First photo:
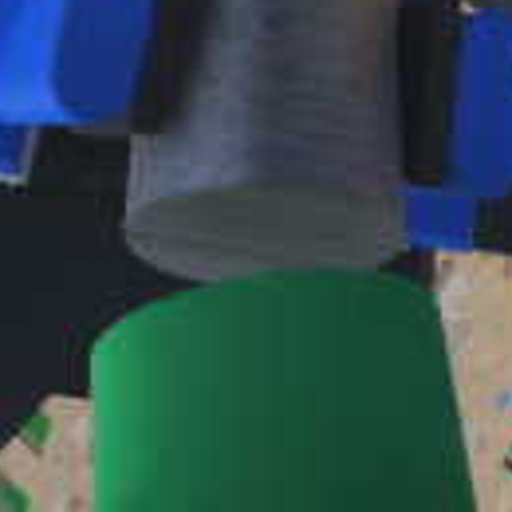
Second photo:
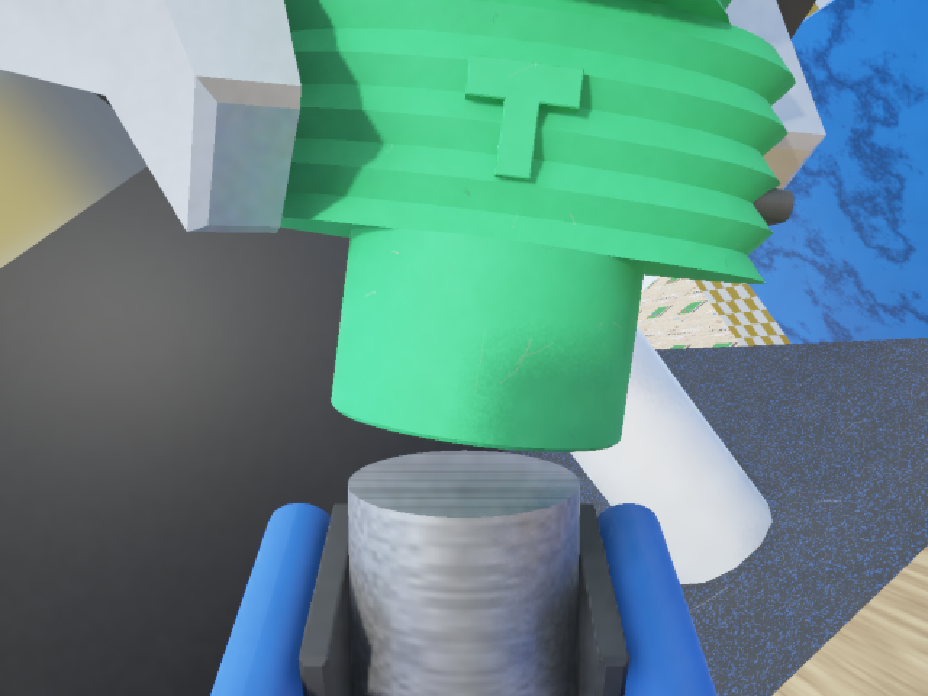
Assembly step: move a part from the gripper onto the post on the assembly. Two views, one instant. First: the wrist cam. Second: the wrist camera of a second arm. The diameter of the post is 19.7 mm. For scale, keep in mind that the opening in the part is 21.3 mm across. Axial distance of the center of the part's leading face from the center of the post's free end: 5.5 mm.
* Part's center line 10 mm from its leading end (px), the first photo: (284, 502)
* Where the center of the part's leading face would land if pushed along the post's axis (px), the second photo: (475, 484)
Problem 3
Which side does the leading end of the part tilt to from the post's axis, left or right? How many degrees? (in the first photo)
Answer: Left, 8°
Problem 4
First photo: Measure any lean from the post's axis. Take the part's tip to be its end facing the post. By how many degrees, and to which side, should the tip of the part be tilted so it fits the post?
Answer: 8° to the right
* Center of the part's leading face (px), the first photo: (267, 332)
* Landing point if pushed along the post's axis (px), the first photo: (269, 247)
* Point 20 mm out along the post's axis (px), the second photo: (463, 244)
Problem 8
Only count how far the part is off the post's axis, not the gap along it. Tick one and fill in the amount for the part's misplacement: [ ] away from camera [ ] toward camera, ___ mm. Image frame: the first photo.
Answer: Away from camera, 1.7 mm
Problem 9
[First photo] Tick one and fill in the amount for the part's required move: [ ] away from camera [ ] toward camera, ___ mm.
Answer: Toward camera, 1.7 mm
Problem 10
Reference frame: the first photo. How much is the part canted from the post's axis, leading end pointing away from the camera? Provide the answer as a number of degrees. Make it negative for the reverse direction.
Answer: 0
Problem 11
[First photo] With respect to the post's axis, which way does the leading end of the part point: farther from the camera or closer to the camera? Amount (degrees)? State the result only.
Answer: 0°
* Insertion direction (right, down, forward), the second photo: [0.00, 0.99, 0.12]
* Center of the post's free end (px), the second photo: (463, 479)
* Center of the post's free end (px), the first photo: (264, 238)
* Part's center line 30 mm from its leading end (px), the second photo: (522, 53)
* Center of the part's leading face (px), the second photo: (475, 419)
